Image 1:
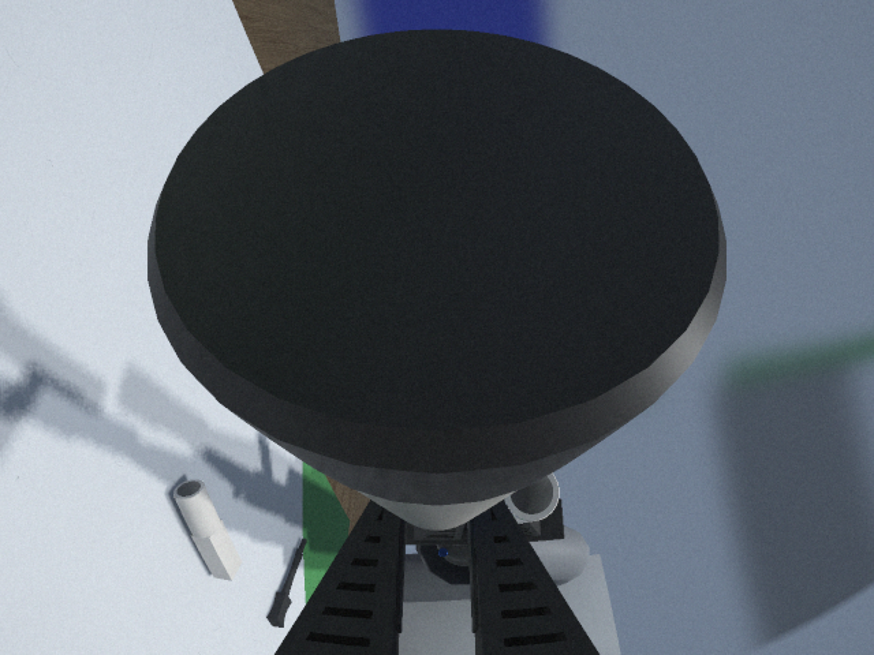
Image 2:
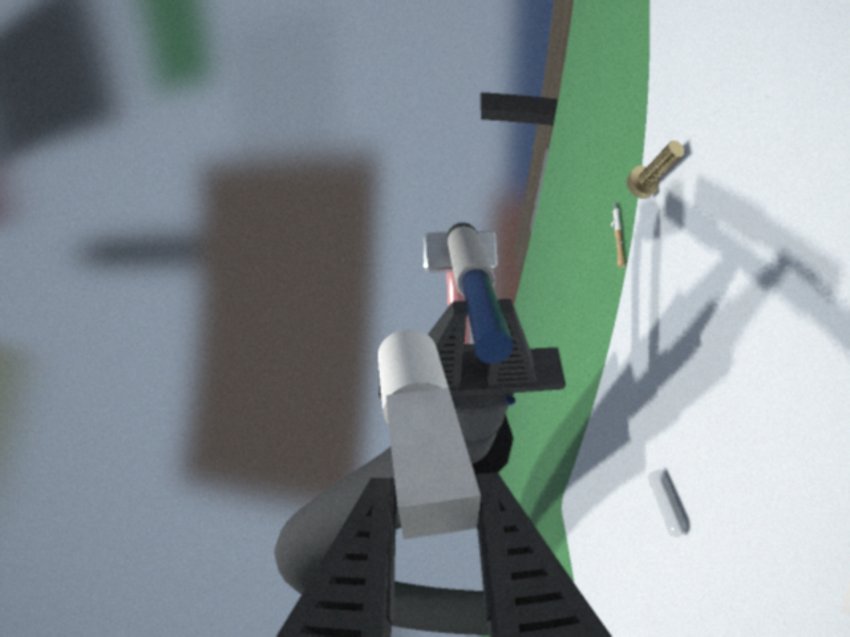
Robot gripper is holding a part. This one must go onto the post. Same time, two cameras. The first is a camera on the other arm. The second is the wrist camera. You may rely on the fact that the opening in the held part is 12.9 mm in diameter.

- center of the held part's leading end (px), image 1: [532, 491]
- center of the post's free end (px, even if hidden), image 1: [437, 503]
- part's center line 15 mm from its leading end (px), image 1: [515, 497]
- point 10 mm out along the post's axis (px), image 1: [437, 506]
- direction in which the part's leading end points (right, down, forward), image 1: [0.13, -0.47, -0.87]
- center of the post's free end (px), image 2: [494, 347]
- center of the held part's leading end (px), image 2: [407, 353]
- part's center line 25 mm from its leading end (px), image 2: [418, 411]
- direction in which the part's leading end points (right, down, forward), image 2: [-0.14, -0.49, 0.86]
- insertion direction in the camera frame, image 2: [-0.01, -0.50, 0.87]
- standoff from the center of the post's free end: 5.6 mm
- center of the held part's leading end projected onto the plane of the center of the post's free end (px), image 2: [407, 343]
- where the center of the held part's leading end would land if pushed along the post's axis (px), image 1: [536, 489]

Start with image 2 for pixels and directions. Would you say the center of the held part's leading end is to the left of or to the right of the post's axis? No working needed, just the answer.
left

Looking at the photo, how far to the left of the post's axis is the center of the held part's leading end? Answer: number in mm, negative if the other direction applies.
26.0

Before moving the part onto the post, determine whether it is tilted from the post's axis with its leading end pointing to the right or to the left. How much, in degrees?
left, 7°

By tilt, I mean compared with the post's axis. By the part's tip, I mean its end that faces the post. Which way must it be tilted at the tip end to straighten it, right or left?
right

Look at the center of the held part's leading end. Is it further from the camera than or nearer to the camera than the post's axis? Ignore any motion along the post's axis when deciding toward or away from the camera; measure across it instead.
nearer

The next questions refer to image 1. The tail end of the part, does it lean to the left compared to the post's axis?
yes

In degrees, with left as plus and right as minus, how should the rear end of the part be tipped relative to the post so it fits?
-7°
